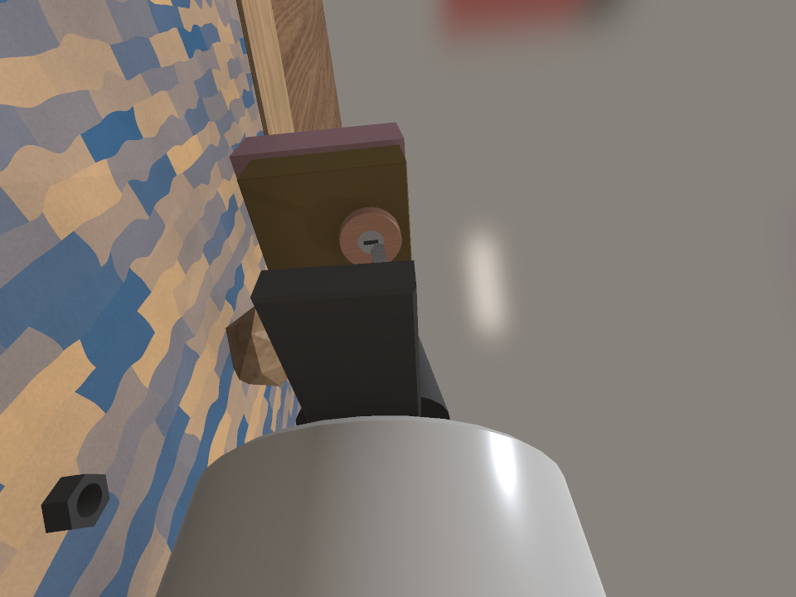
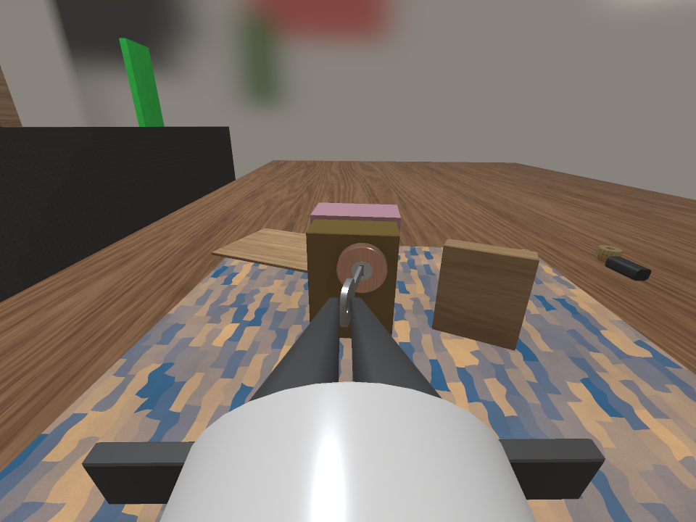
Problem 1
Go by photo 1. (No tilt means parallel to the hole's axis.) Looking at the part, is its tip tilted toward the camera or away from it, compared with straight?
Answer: away
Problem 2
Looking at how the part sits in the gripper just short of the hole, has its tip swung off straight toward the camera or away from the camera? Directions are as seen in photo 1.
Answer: Its tip has swung 8° away from the camera.
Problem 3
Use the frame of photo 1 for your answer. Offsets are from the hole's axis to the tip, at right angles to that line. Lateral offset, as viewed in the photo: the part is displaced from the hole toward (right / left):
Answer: Right
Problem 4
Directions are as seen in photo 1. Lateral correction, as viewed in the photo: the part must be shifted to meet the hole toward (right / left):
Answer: Left
